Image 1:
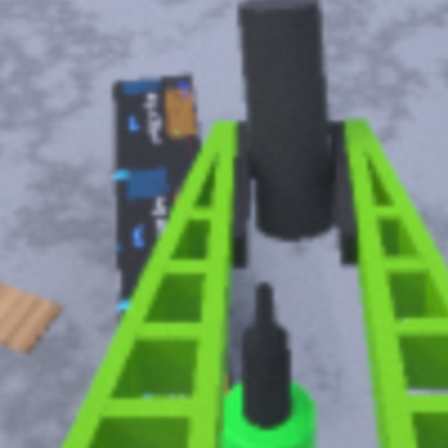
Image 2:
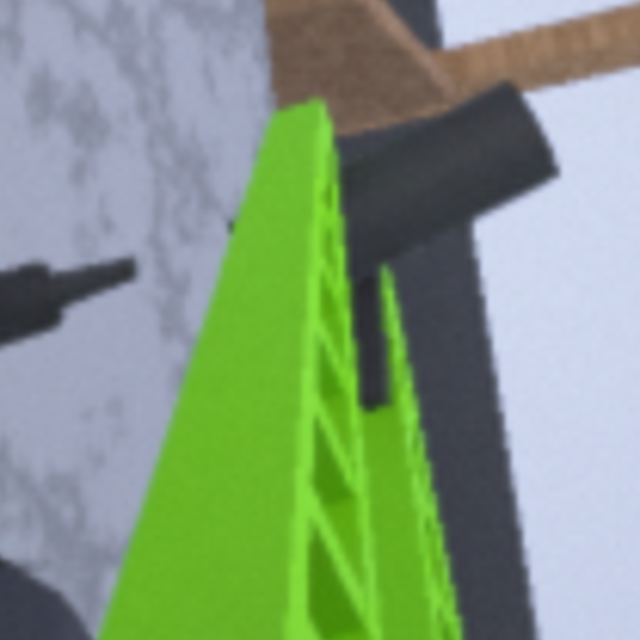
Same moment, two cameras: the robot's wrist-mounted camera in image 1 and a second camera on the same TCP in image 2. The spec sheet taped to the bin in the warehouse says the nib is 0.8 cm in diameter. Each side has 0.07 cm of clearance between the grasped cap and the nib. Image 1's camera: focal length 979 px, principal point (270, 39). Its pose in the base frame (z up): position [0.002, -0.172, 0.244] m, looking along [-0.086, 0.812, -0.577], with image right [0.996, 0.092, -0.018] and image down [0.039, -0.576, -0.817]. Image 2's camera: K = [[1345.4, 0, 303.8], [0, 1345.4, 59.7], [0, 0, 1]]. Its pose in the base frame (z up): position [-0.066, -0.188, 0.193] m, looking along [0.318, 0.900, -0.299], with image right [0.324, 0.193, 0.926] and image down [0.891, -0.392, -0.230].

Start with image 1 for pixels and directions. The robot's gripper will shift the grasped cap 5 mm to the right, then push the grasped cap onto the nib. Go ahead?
No. That move goes the wrong way. Swing the grasped cap's rear end 4° to the right and 13° toward the viewer, pivoting on its leading end. Move the grasped cap 5 mm to the left. Then push it straight on.
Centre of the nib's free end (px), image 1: (264, 287)
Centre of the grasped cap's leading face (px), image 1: (296, 225)
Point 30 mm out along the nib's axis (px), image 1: (259, 108)
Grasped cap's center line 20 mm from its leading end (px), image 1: (285, 89)
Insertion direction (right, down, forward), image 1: [0.02, 0.90, 0.43]
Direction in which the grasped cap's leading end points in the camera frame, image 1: [0.08, 0.98, 0.21]
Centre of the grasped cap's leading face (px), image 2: (250, 272)
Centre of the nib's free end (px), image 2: (134, 267)
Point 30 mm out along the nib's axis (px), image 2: (417, 179)
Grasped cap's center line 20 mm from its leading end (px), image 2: (425, 183)
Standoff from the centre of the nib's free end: 11 mm
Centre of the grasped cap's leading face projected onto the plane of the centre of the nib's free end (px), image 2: (153, 302)
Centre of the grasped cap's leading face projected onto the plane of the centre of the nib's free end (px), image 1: (296, 285)

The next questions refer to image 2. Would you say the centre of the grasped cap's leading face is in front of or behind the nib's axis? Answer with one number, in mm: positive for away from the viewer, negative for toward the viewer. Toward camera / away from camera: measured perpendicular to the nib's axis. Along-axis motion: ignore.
3

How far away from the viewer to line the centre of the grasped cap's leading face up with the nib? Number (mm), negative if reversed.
-3
